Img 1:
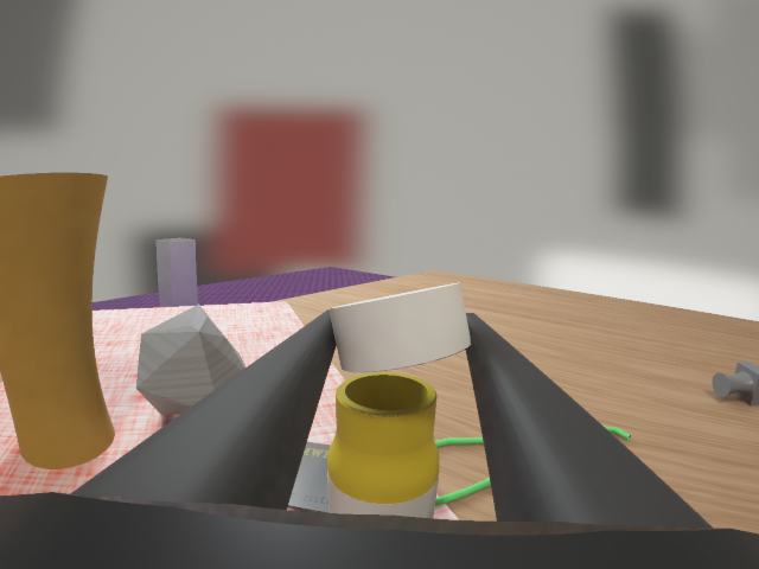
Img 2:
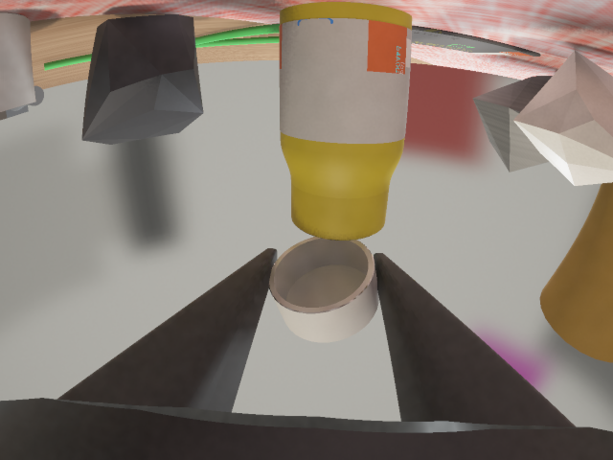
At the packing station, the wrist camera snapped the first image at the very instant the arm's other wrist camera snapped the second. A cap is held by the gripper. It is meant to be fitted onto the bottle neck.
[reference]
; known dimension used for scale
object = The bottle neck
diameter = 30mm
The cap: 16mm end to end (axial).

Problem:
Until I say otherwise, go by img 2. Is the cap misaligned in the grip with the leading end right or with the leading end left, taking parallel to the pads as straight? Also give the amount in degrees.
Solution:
left, 14°
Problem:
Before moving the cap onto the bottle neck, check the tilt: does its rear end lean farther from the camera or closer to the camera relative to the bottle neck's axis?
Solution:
farther
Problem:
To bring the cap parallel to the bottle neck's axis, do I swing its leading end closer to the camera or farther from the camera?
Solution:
farther
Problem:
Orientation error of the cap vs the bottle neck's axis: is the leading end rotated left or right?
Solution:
left
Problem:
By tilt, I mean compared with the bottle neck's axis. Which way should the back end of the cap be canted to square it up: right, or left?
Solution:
It should be canted left.
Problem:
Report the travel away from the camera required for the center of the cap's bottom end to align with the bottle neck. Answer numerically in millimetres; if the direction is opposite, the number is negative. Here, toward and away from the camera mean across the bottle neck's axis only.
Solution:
+7.9
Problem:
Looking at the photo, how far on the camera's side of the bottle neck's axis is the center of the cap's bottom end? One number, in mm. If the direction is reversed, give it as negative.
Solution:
+7.9
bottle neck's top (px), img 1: (386, 391)
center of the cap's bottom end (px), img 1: (406, 355)
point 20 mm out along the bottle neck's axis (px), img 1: (389, 326)
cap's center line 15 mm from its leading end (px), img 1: (395, 300)
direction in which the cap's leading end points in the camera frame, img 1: [0.19, 0.98, -0.02]
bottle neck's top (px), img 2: (338, 218)
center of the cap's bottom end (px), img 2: (320, 269)
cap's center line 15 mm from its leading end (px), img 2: (329, 298)
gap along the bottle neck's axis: 14.5 mm
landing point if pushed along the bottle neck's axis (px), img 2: (321, 229)
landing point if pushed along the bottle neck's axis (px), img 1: (403, 403)
